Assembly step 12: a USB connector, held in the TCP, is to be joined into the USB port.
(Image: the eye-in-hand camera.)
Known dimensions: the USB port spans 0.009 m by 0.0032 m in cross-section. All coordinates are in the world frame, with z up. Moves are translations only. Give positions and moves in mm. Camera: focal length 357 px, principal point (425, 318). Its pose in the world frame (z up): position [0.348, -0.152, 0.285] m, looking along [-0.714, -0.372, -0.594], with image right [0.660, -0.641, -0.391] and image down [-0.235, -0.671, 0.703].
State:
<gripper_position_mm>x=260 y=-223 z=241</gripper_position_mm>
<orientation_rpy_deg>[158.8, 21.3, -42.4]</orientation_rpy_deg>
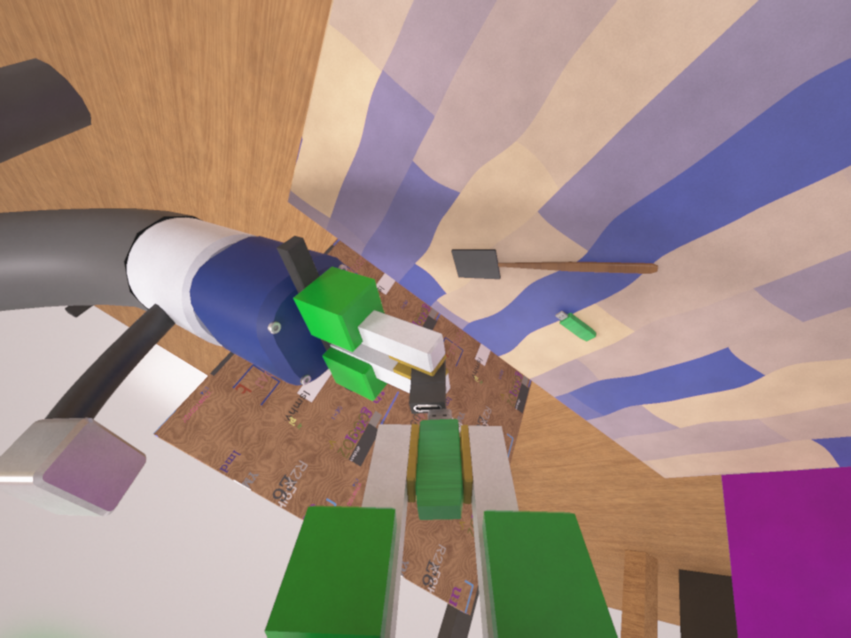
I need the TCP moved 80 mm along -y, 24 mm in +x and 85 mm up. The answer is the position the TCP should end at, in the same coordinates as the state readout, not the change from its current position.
x=284 y=-303 z=326
